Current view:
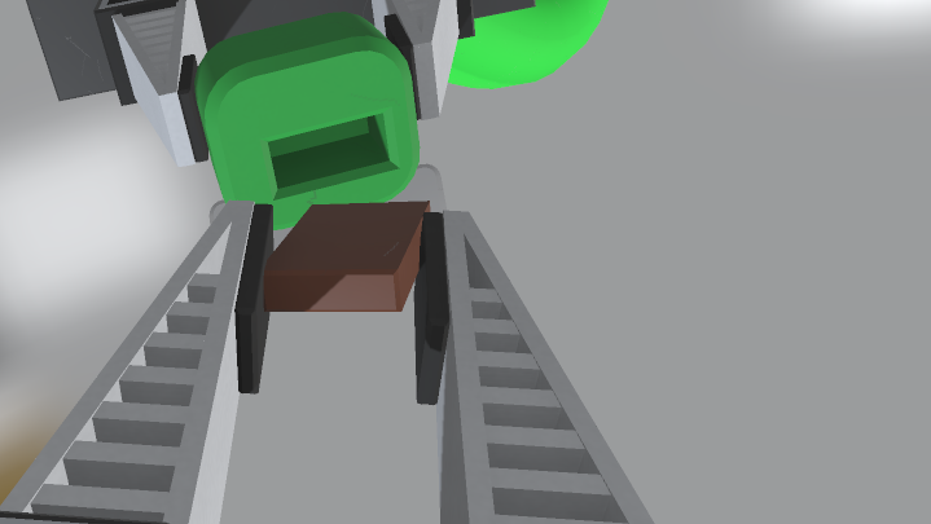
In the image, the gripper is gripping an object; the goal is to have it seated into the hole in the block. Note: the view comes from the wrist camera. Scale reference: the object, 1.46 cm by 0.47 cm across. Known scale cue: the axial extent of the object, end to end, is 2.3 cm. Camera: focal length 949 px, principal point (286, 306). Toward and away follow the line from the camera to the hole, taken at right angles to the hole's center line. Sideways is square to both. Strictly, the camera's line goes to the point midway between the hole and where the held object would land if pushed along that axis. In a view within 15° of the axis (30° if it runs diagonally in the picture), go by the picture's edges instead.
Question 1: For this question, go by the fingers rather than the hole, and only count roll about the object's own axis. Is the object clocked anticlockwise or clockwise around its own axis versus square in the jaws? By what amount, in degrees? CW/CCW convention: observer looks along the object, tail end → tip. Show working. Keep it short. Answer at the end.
Across its tip, its midline runs from (318, 221) to (427, 218)
Square in the fingers, that would run from (317, 213) to (427, 226)
So it's rolled about 9° anticlockwise
=> anticlockwise, 9°
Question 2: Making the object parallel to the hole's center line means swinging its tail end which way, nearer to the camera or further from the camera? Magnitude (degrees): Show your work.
Tip at (372, 219)
20 mm back along its center line: (334, 282)
If it were straight, that would be at (421, 300)
The difference has a component of 49.3 px nearer to the camera
At about 7.97 px/mm, that's 49.3 / 7.97 = 6.2 mm
Its tail end leans asin(6.2 / 20) = 18° that way, so its tip points further from the camera
=> further, 18°
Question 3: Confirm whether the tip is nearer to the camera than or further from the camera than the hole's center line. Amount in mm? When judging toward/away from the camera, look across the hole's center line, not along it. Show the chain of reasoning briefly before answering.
Tip at (372, 219), hole at (331, 154)
Gap along the axis ≈ 27.8 mm
Pushed straight in, it lands at (323, 140)
Its miss has a component of 16.3 px nearer to the camera
Scale that way ≈ 6.17 px/mm
Offset = 16.3 / 6.17 = 2.6 mm
=> nearer, 2.6 mm
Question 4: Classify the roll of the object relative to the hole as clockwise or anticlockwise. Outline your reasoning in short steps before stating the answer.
Across its tip, its midline runs from (318, 221) to (427, 218)
Matched to the hole, that would run from (318, 224) to (427, 215)
So it's rolled about 3° clockwise
=> clockwise
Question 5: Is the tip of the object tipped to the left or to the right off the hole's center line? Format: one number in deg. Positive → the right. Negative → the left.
+20
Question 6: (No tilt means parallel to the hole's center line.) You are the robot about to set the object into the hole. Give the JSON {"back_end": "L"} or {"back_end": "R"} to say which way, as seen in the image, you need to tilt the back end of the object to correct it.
{"back_end": "R"}
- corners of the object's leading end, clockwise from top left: (316, 206), (426, 203), (428, 233), (319, 235)
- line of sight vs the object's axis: 22°
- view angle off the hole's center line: 25°
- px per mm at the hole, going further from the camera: 6.1
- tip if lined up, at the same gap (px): (381, 235)
